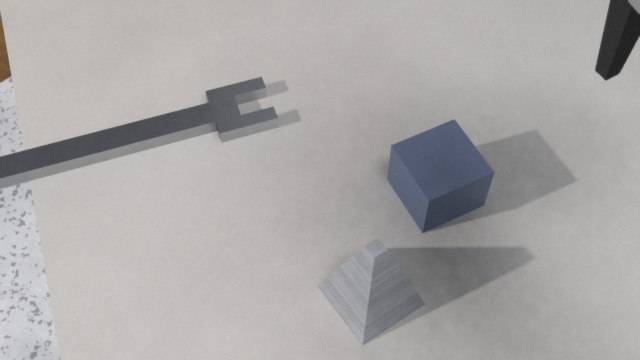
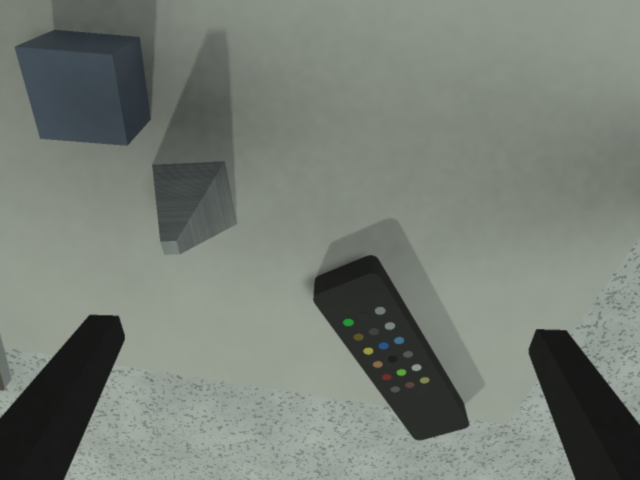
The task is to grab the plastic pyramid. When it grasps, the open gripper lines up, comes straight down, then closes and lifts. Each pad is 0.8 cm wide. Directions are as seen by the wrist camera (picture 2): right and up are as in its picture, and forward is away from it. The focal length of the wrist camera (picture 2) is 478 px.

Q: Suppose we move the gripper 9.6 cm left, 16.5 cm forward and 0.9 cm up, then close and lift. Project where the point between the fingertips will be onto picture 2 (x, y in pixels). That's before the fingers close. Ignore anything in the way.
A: (150, 260)

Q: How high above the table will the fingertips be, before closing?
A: 4.7 cm

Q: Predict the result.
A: The fingers miss it, and close on air.
